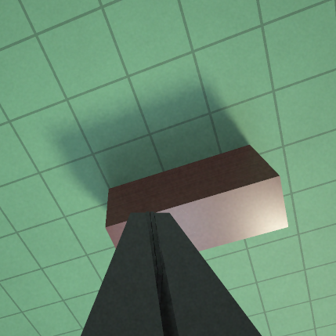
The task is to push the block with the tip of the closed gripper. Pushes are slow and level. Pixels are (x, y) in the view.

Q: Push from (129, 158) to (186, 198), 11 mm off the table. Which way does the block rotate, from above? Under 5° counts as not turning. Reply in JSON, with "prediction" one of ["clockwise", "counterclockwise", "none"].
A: {"prediction": "counterclockwise"}
